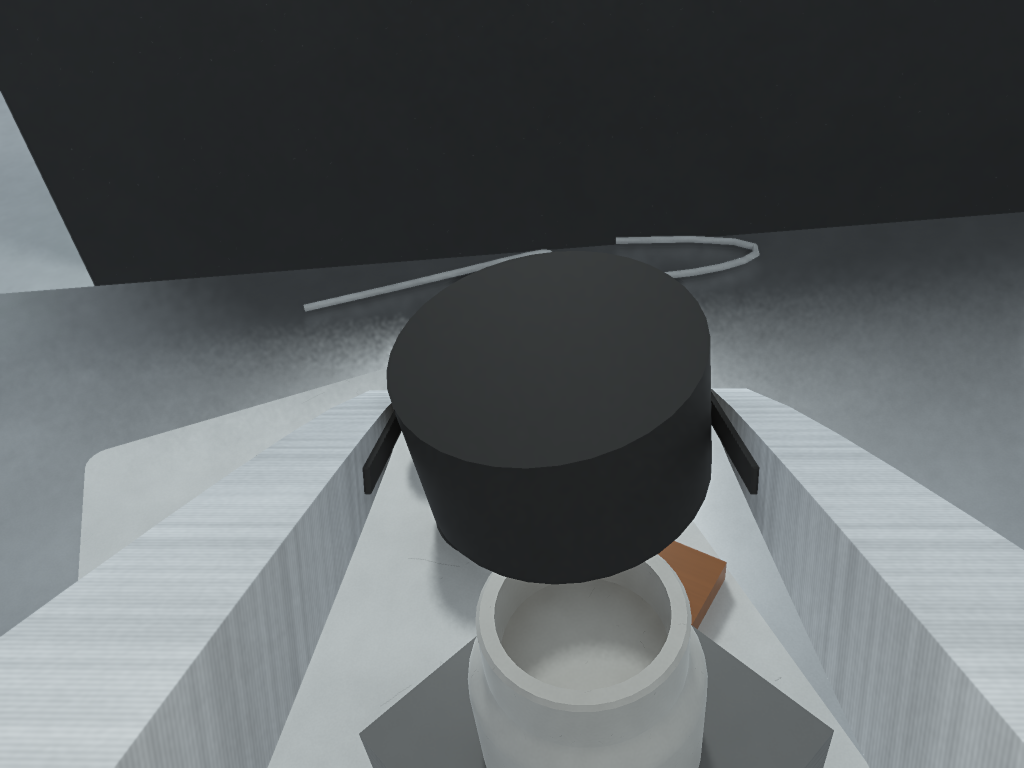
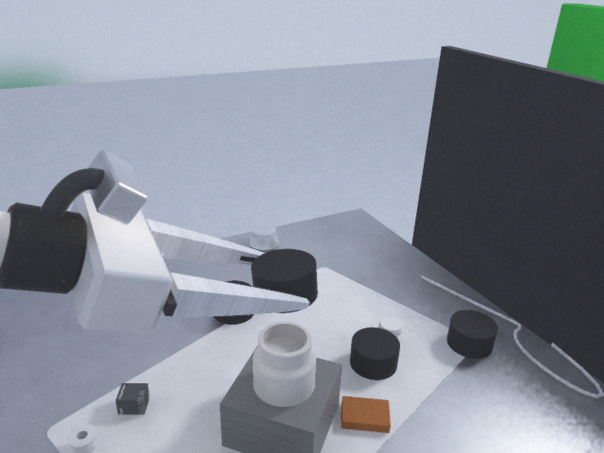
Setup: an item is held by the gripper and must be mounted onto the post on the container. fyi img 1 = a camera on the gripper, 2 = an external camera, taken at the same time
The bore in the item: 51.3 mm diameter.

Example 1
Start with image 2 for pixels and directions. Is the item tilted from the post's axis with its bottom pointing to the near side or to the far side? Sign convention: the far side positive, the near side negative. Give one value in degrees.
-2

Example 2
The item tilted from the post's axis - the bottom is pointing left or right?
Right

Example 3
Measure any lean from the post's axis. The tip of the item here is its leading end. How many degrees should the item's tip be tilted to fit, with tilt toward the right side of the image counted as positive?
-5°

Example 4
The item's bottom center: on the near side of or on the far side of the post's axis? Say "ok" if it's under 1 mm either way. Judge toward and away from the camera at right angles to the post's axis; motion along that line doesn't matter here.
Far side

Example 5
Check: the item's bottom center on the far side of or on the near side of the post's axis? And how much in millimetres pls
Far side, 1 mm
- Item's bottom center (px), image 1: (566, 463)
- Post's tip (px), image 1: (581, 609)
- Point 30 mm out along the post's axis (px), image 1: (575, 523)
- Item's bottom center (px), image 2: (286, 294)
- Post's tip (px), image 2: (285, 337)
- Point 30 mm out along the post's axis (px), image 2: (285, 311)
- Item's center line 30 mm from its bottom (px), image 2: (283, 265)
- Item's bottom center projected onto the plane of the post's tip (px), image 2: (285, 336)
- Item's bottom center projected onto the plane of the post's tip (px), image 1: (577, 607)
